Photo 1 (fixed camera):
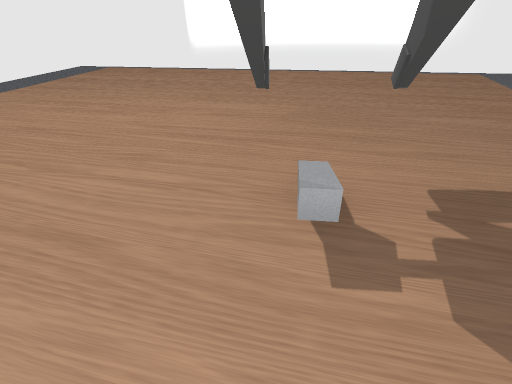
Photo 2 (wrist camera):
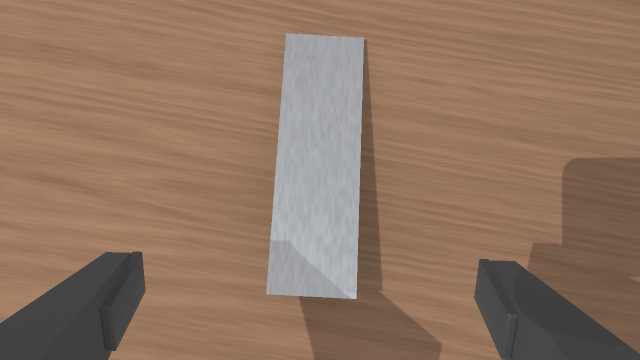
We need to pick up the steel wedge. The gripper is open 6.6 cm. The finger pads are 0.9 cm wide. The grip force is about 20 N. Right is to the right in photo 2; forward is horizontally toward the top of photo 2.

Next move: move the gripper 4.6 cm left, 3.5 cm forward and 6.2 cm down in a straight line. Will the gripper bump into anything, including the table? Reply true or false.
false
